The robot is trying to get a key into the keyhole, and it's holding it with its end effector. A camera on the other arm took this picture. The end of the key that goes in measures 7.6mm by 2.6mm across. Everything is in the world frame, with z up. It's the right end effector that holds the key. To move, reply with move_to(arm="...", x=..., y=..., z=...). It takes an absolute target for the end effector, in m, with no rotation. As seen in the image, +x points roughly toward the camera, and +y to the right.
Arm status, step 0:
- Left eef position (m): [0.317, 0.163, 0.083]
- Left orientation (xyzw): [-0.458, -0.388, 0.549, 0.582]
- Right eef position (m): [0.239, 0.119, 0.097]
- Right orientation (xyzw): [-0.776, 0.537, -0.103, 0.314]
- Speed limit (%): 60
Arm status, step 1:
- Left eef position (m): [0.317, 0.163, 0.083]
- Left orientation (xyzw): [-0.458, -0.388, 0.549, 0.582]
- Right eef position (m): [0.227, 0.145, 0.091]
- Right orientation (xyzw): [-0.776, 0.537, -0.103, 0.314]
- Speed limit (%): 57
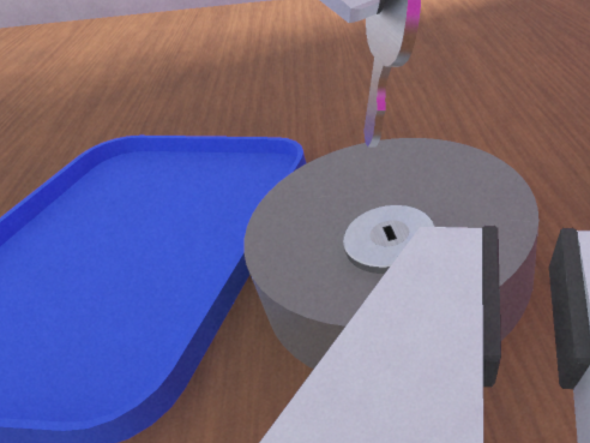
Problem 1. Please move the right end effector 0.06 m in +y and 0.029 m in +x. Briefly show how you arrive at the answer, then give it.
Now at [0.227, 0.145, 0.091]
Move by [0.029, 0.060, 0.000]
x: 0.227 + 0.029 = 0.256
y: 0.145 + 0.060 = 0.205
z: 0.091 + 0.000 = 0.091
Answer: move_to(arm="right", x=0.256, y=0.205, z=0.091)
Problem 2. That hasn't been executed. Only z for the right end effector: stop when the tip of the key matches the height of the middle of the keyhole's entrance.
move_to(arm="right", x=0.227, y=0.145, z=0.058)
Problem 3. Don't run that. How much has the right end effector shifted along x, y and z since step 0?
[-0.012, 0.026, -0.006]
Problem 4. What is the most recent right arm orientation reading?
[-0.776, 0.537, -0.103, 0.314]
